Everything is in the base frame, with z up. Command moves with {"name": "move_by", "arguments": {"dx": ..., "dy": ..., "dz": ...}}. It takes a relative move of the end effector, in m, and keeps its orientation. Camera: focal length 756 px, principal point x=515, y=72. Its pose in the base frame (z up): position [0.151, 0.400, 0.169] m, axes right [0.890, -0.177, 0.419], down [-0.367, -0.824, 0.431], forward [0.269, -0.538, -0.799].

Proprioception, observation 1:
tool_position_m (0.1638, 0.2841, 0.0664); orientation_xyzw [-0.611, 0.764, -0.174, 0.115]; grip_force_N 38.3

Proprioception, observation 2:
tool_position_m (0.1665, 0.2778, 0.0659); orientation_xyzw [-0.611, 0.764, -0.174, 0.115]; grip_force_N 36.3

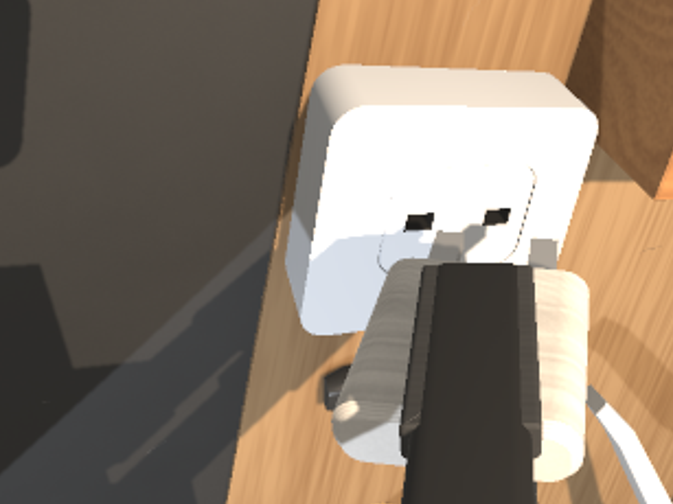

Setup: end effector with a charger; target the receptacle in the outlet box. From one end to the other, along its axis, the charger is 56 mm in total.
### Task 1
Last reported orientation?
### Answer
[-0.611, 0.764, -0.174, 0.115]
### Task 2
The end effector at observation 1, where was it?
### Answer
(0.1638, 0.2841, 0.0664)
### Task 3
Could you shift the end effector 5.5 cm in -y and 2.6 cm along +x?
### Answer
{"name": "move_by", "arguments": {"dx": 0.0260, "dy": -0.0550, "dz": 0.0000}}
